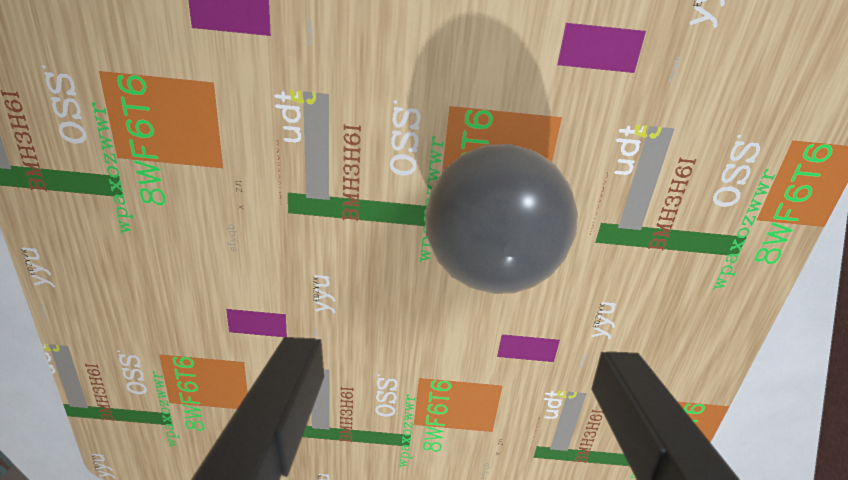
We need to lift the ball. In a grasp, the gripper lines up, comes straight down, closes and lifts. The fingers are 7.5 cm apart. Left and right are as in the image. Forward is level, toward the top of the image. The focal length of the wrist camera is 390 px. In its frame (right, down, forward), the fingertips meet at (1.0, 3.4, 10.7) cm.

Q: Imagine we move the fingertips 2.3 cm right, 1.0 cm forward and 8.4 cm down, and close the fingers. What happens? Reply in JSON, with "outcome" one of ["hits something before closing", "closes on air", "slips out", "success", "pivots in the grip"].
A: {"outcome": "success"}
